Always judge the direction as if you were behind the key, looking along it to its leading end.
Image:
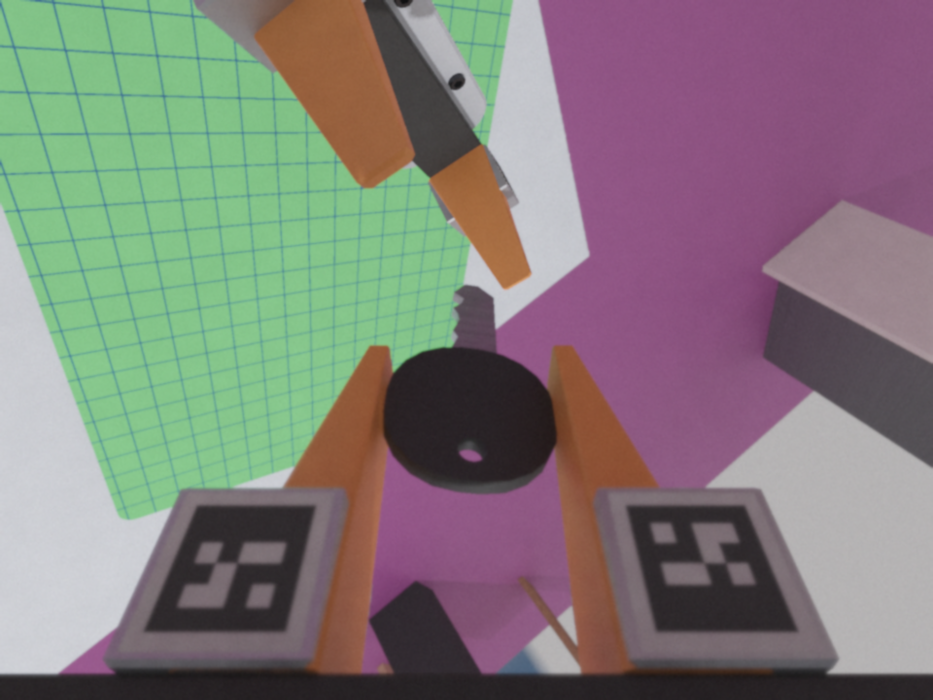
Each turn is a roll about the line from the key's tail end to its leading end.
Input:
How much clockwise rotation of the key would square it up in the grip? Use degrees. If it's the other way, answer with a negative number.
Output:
-10
